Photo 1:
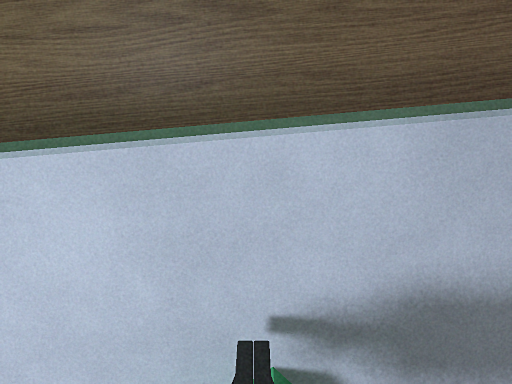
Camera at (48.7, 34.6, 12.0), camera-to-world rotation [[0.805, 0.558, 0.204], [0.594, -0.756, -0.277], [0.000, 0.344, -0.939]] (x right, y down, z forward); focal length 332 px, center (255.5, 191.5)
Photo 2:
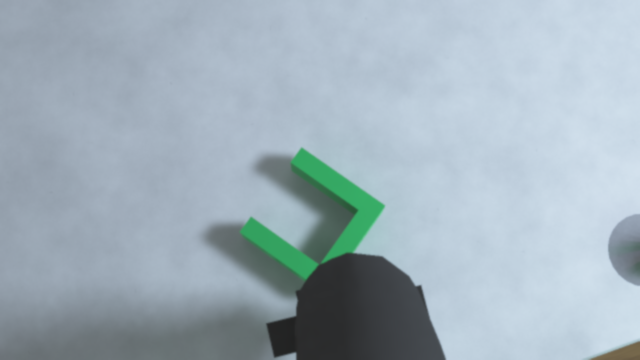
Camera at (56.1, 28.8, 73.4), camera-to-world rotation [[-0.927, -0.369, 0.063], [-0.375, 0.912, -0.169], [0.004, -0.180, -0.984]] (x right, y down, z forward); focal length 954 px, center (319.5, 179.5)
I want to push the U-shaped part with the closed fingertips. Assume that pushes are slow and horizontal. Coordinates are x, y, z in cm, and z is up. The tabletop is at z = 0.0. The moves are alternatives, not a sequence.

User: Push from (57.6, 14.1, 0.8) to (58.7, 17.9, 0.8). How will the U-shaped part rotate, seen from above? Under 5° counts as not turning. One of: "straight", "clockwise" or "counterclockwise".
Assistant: straight

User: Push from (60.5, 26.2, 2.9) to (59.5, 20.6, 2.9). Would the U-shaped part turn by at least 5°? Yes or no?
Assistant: No

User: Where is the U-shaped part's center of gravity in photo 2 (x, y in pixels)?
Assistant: (321, 227)

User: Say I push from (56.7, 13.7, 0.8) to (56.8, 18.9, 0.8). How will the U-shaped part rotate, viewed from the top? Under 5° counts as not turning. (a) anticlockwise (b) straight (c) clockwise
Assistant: c

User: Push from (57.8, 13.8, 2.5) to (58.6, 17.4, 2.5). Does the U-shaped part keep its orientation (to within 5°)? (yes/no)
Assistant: yes

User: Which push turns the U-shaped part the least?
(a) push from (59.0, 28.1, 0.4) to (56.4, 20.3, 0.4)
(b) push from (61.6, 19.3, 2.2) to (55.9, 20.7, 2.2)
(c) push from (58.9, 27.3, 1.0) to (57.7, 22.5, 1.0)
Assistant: (b)

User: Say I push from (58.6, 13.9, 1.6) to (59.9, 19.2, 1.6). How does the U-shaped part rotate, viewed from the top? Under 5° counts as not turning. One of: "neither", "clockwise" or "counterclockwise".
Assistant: counterclockwise

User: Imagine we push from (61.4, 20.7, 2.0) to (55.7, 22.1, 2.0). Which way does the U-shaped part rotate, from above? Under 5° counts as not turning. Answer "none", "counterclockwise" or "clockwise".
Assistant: counterclockwise
